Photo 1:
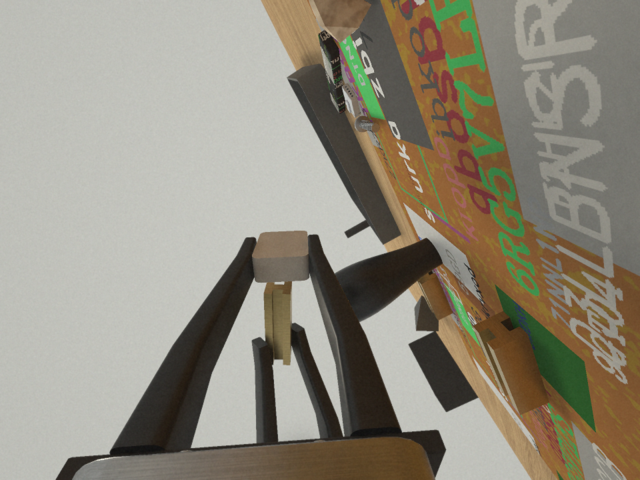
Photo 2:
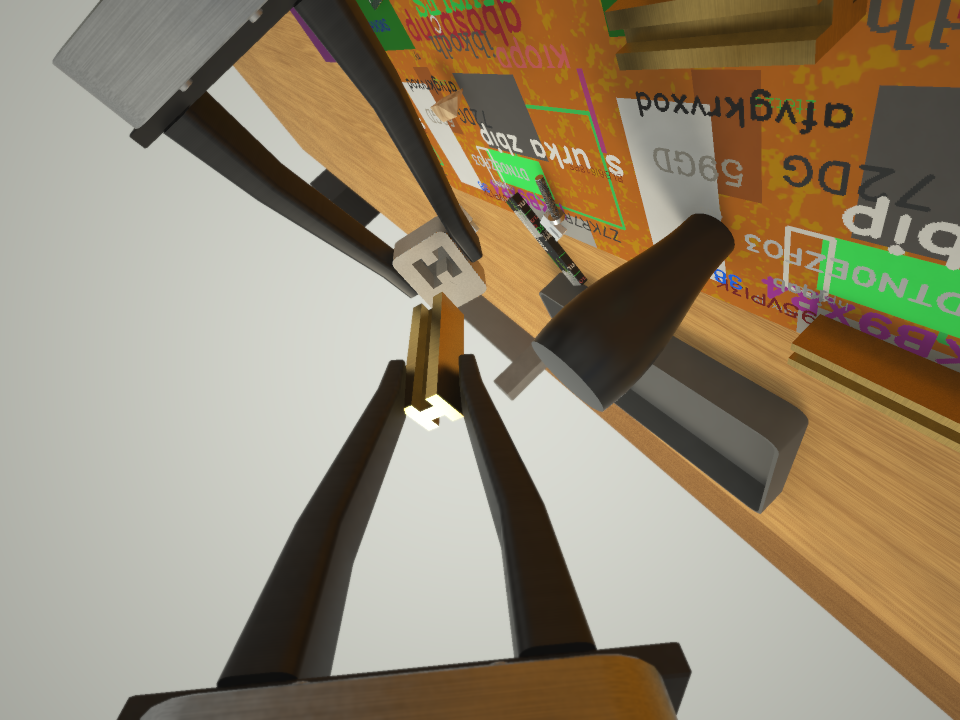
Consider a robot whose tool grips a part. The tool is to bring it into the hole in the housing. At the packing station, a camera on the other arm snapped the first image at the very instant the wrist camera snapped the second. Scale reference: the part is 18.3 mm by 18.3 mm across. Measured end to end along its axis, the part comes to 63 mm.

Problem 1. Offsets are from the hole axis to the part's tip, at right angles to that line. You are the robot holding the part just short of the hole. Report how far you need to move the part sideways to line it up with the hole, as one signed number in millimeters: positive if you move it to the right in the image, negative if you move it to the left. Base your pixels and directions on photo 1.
+6 mm
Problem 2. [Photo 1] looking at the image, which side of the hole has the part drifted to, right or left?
left
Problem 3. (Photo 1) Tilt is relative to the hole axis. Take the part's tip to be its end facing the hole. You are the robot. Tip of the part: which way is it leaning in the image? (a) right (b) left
a
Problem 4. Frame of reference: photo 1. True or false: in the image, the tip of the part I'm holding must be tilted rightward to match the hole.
False
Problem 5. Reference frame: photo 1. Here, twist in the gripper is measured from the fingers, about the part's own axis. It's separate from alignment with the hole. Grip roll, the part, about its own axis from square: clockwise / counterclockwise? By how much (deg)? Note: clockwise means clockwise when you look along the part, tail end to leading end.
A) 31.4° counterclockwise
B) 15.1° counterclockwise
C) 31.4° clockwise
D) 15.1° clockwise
A
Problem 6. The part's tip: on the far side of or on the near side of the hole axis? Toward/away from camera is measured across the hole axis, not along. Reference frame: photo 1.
far side
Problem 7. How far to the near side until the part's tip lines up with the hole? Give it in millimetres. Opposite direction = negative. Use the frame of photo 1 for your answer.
11
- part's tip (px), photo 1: (278, 287)
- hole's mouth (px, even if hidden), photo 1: (285, 268)
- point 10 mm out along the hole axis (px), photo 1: (286, 282)
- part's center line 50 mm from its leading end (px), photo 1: (279, 343)
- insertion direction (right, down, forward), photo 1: [-0.02, -0.93, -0.37]
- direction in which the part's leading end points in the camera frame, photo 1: [0.04, -0.93, -0.37]
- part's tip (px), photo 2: (438, 311)
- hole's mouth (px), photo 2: (437, 268)
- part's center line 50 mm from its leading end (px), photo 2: (434, 388)
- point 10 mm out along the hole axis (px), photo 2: (437, 279)
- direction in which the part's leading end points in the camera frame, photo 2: [-0.02, -0.74, 0.67]
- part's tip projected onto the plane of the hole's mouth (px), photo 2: (438, 288)
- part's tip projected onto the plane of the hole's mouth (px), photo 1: (276, 262)
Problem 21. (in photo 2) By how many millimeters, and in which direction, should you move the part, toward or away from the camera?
13 mm toward the camera
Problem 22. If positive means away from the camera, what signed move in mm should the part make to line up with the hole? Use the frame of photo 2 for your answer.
-13 mm
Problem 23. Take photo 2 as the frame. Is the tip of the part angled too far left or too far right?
Too far right
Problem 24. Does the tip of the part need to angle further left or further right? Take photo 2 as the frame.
Further left
